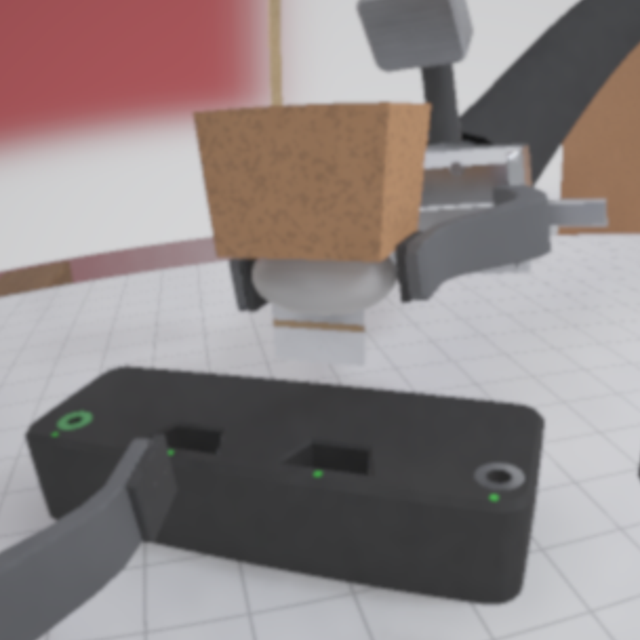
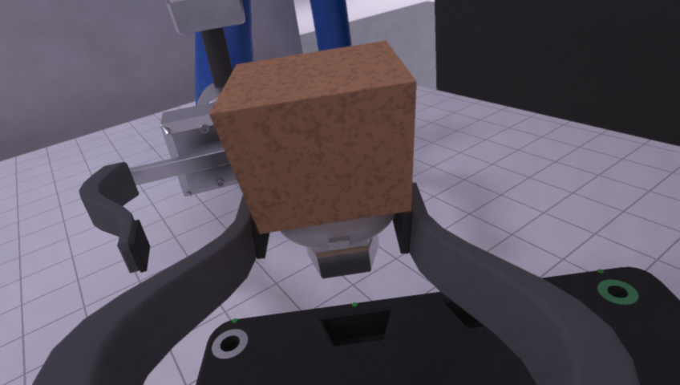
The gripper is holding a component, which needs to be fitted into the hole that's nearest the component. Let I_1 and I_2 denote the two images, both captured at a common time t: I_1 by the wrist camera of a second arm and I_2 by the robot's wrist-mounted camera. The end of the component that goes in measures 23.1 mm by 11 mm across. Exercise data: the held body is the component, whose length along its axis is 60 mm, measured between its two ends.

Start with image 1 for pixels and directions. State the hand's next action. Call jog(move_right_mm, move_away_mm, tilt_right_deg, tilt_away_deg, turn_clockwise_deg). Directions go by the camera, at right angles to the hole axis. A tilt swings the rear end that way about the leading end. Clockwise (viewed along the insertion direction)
jog(-0.5, -0.2, -1, -1, 1)
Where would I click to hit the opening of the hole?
(331, 455)
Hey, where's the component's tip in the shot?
(327, 354)
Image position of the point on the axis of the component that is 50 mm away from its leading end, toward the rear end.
(320, 149)
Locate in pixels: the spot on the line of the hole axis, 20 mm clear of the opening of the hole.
(326, 386)
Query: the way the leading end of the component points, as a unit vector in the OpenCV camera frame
[-0.01, 0.88, 0.48]
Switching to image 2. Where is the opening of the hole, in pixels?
(357, 326)
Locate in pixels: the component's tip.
(345, 263)
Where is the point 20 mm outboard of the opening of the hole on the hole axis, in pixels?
(349, 283)
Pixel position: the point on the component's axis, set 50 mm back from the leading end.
(318, 112)
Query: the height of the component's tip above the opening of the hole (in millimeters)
29 mm
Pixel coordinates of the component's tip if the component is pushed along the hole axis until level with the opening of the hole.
(355, 327)
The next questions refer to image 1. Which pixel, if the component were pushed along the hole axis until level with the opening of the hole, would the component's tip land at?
(333, 454)
